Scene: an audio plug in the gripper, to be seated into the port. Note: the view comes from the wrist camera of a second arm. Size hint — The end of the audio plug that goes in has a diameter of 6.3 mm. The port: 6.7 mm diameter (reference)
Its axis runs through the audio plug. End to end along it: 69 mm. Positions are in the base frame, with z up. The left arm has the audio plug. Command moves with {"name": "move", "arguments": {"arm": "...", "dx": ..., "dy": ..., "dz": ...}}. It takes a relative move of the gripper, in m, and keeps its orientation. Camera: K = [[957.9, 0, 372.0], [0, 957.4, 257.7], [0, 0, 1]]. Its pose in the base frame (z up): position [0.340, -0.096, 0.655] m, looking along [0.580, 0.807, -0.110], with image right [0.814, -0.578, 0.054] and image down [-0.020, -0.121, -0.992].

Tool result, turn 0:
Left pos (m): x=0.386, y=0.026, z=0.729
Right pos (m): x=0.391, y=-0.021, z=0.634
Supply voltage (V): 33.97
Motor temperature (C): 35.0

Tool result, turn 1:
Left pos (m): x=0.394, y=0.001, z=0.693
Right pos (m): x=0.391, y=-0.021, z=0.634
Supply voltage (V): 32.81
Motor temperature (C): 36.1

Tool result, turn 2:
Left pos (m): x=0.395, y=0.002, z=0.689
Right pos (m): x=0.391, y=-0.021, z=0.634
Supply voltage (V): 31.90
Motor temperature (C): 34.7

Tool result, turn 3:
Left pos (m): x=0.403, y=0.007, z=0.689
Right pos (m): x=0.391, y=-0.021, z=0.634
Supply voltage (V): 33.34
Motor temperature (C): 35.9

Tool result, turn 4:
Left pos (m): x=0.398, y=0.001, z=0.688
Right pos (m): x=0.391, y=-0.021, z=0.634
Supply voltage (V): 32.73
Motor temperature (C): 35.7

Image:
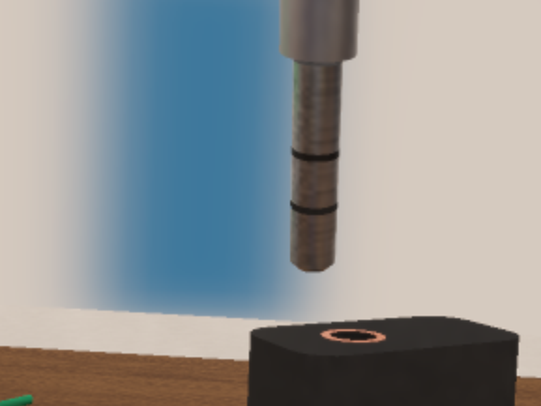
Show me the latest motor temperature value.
35.7 C
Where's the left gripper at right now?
x=0.398, y=0.001, z=0.688
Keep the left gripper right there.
{"name": "move", "arguments": {"arm": "left", "dx": 0.000, "dy": 0.000, "dz": 0.000}}
